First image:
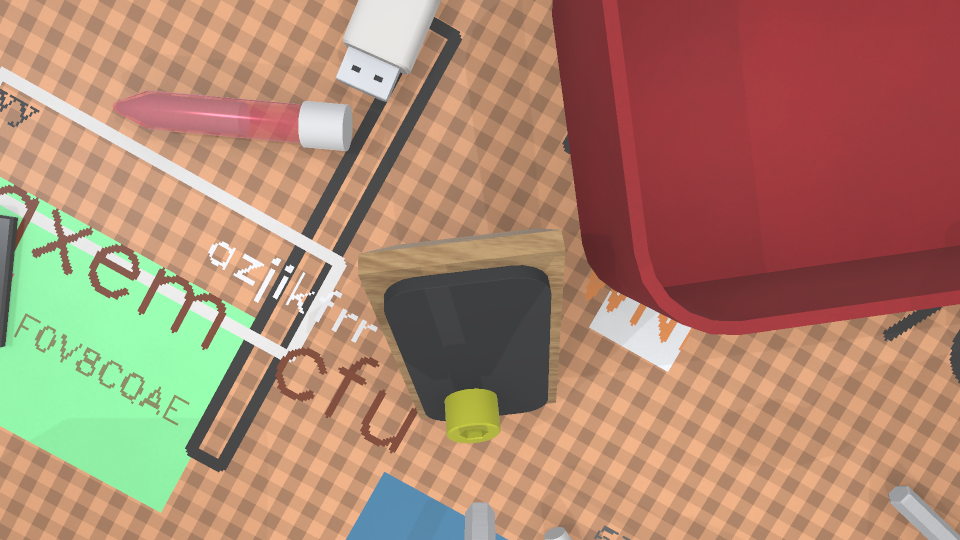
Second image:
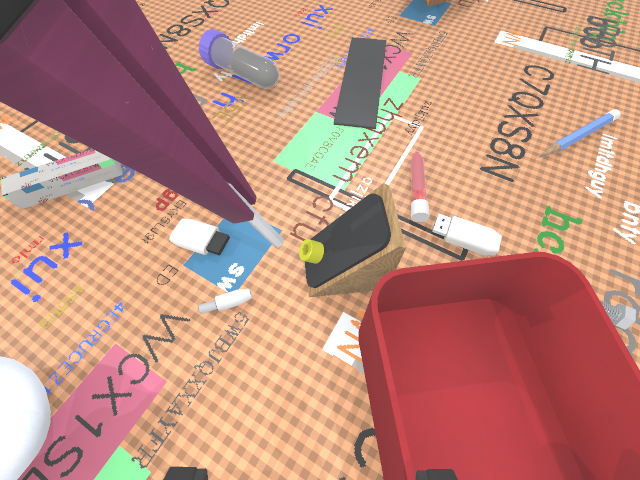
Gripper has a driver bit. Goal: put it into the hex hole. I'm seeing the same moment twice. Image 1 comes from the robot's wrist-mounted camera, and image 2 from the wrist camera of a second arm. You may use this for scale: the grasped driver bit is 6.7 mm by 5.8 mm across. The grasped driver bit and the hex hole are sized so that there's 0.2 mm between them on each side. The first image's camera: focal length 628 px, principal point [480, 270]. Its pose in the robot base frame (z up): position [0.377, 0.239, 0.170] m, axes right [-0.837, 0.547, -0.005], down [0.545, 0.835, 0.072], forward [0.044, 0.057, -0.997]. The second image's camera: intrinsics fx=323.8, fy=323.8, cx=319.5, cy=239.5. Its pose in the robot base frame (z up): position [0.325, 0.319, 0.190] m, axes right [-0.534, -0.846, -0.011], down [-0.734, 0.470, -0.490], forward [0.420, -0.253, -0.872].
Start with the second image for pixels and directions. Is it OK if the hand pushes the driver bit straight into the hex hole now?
No. Tilt the driver bit's tail end 19 degrees down in the image and 26 degrees farther from the camera, pivoting on its tip. Twist it 6 degrees counterclockwise, as seen from its tail end. Then slide it straight in.
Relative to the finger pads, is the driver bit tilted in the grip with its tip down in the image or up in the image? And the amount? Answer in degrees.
0 degrees
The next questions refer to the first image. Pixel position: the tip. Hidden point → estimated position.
[480, 510]
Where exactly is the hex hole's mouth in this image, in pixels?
[473, 434]
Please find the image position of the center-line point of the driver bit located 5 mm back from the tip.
[480, 528]
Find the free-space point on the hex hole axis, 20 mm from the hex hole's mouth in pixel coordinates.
[481, 520]
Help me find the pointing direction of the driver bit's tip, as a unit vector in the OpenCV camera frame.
[0.00, -0.41, 0.91]
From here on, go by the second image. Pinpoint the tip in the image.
[278, 242]
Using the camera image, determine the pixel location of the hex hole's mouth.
[305, 249]
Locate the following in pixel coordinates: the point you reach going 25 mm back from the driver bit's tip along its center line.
[256, 220]
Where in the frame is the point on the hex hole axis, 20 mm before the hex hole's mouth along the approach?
[275, 242]
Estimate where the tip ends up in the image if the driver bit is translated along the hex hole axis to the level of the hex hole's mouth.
[305, 249]
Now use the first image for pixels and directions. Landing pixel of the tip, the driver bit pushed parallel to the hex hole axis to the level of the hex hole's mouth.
[473, 434]
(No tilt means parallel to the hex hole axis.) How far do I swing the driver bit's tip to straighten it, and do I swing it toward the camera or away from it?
32°, toward the camera
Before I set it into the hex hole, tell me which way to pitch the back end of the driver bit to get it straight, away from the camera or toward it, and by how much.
Away from the camera by 32°
